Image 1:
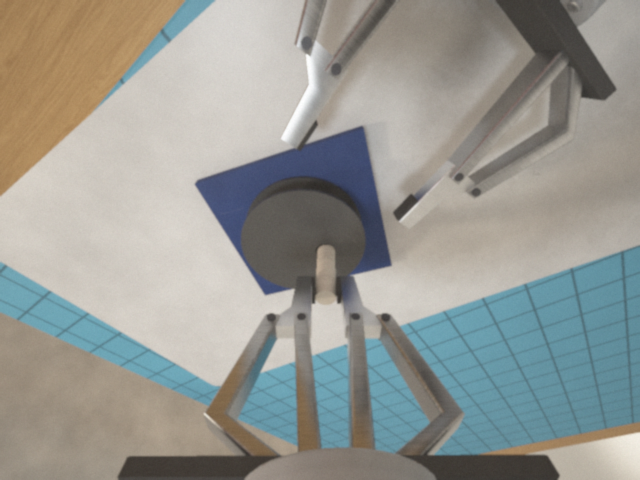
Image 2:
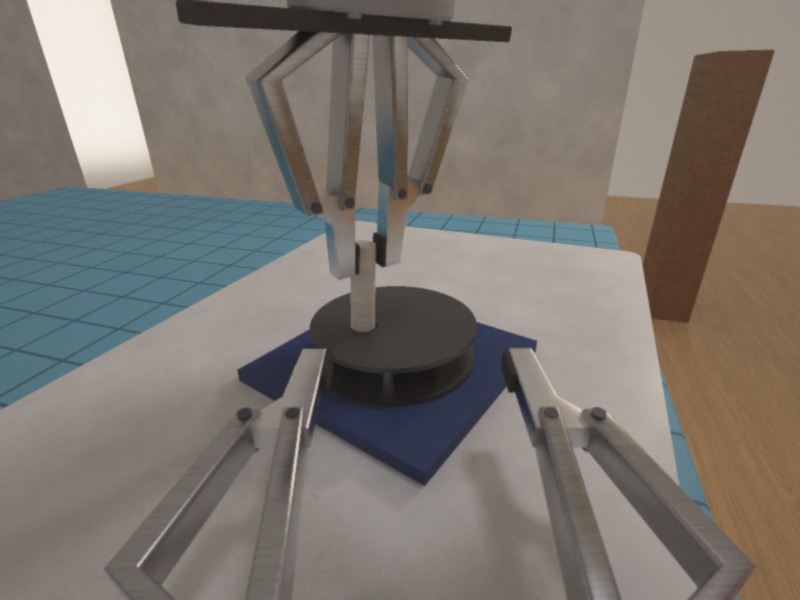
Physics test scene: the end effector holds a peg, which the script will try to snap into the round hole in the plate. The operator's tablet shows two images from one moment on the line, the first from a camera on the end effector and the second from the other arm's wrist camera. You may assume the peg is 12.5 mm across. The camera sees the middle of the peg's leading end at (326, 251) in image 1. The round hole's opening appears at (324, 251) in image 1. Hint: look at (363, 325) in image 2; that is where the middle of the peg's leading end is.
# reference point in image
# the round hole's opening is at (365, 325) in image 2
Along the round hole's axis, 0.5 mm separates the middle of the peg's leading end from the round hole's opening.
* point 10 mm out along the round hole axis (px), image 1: (324, 260)
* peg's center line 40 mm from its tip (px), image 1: (325, 292)
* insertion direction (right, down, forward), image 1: [-0.01, -0.61, 0.79]
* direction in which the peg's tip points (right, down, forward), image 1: [0.04, -0.61, 0.79]
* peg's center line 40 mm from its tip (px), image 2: (362, 253)
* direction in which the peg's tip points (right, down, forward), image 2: [-0.03, 0.91, 0.42]
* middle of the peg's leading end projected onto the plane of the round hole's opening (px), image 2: (363, 326)
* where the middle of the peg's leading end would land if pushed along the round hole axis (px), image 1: (326, 251)

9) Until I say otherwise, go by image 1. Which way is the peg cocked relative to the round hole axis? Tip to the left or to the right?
right

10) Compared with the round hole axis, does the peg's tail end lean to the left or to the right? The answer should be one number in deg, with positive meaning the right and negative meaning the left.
-2.8
